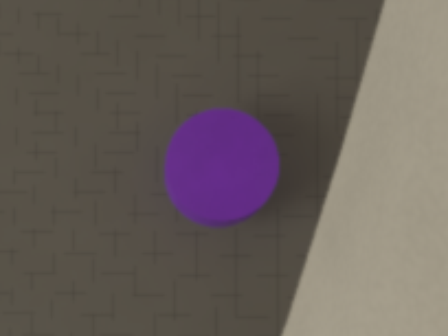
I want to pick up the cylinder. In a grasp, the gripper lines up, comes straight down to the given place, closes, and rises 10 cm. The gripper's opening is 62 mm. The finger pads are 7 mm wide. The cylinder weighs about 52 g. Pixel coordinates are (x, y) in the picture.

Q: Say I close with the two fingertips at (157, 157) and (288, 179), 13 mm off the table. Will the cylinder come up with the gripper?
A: Yes.
